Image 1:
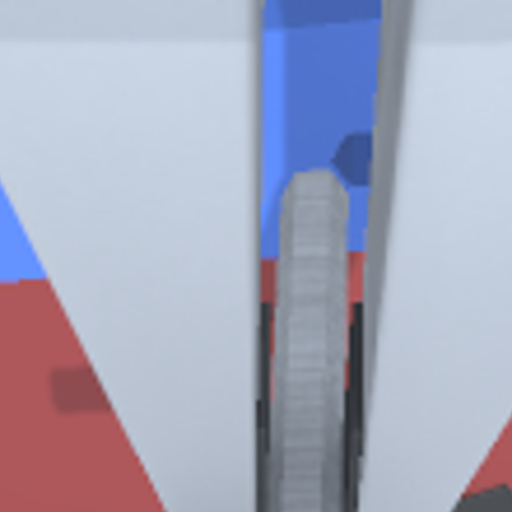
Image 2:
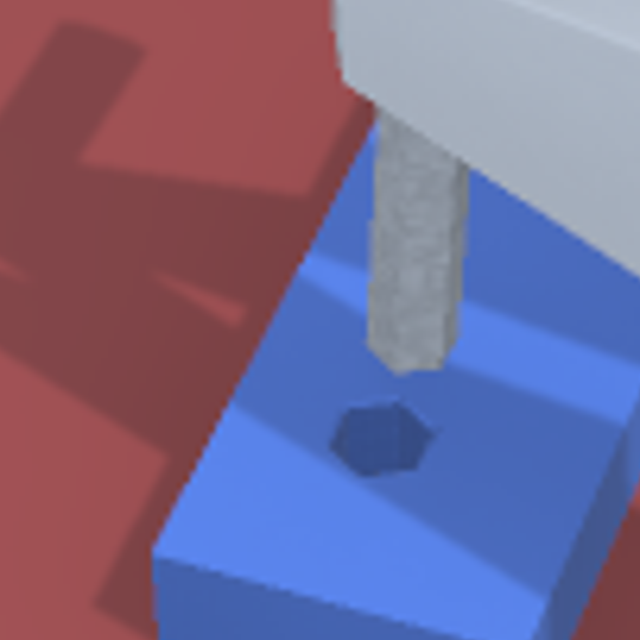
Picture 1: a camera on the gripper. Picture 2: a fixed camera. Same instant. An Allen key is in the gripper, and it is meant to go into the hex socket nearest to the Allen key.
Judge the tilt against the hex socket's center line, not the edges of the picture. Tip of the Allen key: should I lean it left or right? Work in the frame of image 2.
Right.
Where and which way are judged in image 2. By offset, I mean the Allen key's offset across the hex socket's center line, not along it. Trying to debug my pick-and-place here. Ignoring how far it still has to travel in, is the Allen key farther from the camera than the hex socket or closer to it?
Farther
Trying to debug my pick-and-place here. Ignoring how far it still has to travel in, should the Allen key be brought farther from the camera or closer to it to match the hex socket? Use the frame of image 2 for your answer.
Closer
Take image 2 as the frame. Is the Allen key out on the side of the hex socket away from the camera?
Yes
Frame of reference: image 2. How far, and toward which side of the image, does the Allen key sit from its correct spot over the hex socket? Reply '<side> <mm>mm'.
right 1.9mm
